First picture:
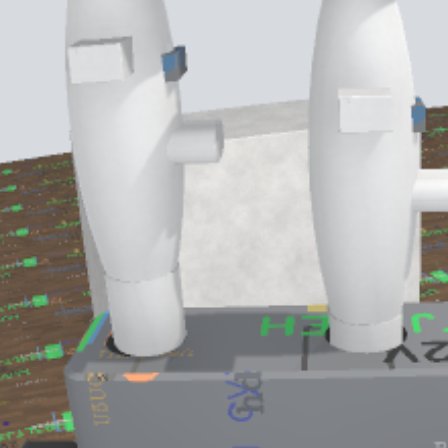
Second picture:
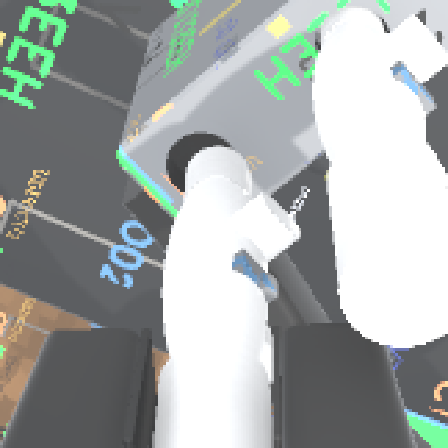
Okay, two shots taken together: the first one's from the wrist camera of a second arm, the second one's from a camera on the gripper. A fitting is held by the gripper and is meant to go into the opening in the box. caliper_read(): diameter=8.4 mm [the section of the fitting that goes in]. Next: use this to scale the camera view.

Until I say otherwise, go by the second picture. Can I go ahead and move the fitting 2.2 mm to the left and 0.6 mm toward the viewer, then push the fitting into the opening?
Yes. It's already straight, so go ahead.
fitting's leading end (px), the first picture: (150,339)
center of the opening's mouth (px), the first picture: (145,338)
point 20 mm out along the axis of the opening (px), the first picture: (126,174)
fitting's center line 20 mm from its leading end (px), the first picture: (131,173)
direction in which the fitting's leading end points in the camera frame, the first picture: [0.05, 0.90, 0.43]
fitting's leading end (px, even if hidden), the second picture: (217,174)
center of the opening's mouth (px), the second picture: (202,165)
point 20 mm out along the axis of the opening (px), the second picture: (193,238)
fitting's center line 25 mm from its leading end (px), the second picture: (216,273)
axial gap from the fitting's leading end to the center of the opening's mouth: 0.8 mm
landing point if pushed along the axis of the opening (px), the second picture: (218,171)
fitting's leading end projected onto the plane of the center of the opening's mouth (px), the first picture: (151,345)

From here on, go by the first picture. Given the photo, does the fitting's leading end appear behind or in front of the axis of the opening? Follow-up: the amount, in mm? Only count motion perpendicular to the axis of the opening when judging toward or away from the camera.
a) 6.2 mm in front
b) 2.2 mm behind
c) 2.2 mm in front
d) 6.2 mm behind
c
